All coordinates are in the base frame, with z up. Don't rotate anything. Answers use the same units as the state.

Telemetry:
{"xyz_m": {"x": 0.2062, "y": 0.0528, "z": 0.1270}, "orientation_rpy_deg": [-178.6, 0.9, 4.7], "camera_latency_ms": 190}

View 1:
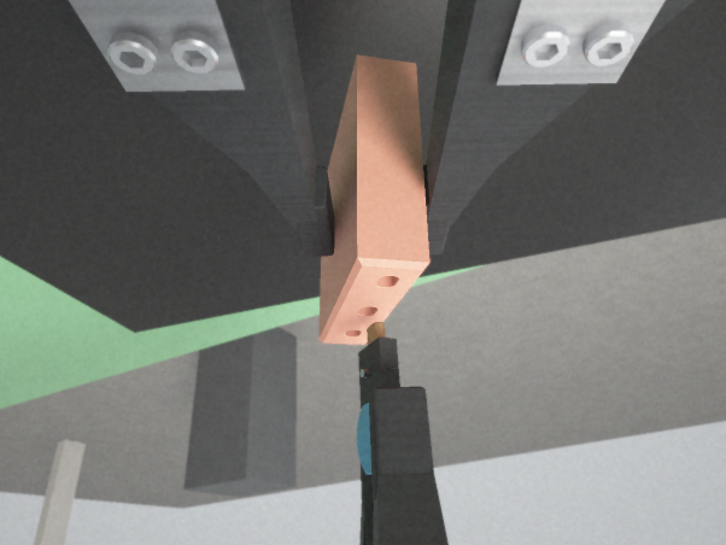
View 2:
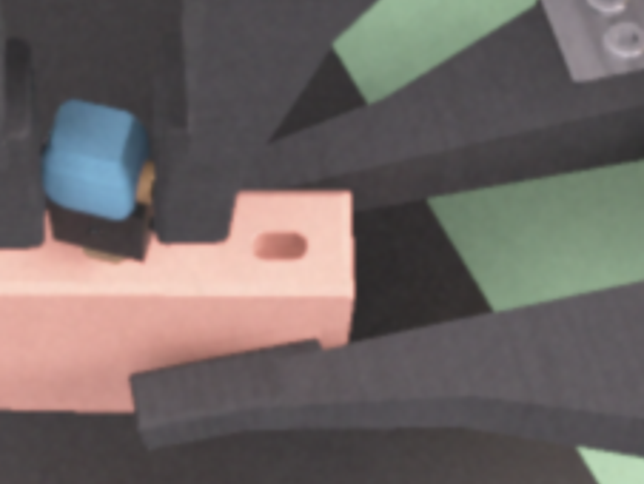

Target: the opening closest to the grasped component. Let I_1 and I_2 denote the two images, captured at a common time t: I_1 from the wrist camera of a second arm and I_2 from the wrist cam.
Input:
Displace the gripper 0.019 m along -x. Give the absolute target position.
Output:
{"x": 0.1872, "y": 0.0528, "z": 0.1270}
